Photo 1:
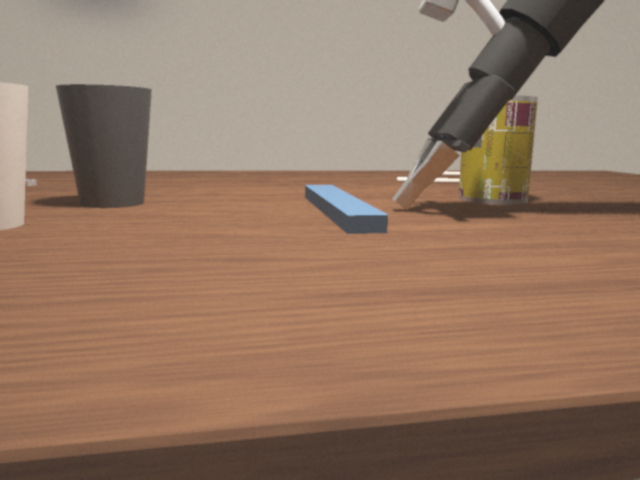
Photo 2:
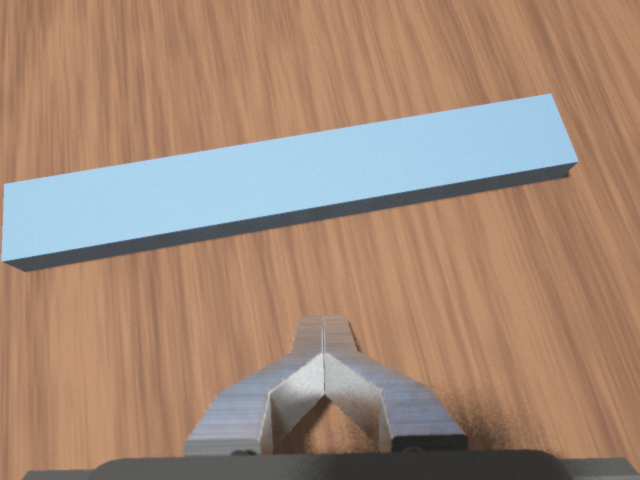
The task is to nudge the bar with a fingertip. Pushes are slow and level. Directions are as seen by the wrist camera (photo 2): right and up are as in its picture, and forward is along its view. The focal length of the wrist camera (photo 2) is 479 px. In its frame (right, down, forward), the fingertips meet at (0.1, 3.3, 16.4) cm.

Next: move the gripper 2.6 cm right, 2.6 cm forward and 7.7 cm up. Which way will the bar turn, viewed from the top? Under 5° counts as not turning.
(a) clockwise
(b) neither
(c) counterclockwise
c

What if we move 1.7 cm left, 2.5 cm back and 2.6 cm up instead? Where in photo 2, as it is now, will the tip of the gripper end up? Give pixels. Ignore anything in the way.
(266, 261)
